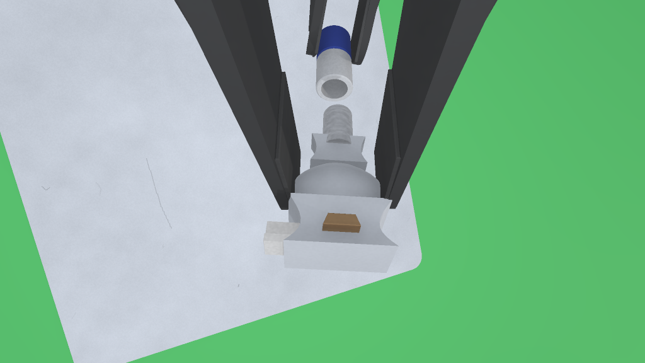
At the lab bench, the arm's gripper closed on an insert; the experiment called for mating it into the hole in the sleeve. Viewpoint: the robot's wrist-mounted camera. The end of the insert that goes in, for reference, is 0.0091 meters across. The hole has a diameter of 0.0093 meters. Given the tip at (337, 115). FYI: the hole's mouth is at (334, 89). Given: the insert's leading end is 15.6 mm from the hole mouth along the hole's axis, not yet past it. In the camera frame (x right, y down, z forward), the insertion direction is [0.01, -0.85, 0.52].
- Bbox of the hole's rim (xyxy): [321, 79, 347, 98]
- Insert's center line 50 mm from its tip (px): (338, 257)
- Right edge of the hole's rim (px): (347, 88)
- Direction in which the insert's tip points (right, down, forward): [0.02, -0.77, 0.63]
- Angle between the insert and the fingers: 75.9°
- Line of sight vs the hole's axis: 44.4°
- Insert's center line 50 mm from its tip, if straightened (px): (340, 268)
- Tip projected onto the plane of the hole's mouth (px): (337, 80)
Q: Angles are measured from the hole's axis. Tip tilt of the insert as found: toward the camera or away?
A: As found, the tip is tilted 7.9° away from the camera.
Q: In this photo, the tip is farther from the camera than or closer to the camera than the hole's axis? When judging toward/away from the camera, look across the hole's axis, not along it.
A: Closer
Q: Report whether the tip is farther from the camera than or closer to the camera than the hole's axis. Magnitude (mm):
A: Closer, 4.0 mm
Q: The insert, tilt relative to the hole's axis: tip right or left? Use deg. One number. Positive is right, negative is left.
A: 0.5
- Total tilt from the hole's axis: 7.9°
